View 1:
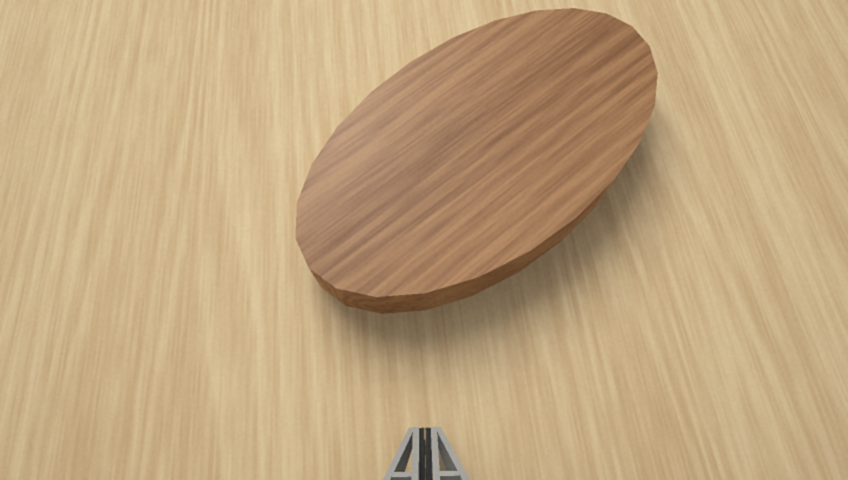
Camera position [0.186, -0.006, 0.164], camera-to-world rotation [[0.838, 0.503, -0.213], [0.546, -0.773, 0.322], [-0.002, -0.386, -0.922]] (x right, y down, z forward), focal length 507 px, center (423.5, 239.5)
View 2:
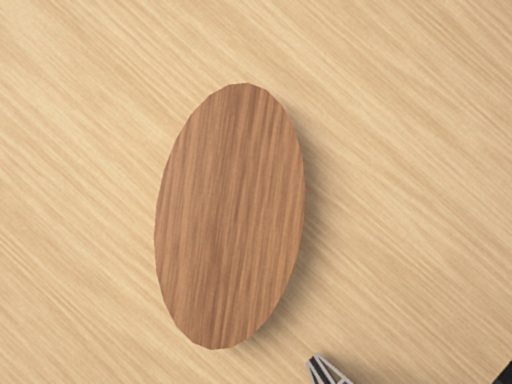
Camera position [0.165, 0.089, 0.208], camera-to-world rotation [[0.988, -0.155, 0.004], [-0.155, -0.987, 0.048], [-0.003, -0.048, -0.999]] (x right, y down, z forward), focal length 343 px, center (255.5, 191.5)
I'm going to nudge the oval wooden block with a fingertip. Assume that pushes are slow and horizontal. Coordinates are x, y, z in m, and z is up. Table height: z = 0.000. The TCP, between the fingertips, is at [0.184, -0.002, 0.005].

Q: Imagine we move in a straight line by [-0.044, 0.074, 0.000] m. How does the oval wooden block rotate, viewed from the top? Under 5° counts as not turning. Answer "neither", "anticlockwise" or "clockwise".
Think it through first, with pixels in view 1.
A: The push goes from [424, 433] to [434, 176].
In view 1, it goes mostly up.
The center of mass is at [484, 150]. Projected to the push's height, it's at [483, 157].
The push's line passes left of the center of mass.
Pushing up, left of the center of mass, turns it clockwise.
Answer: clockwise
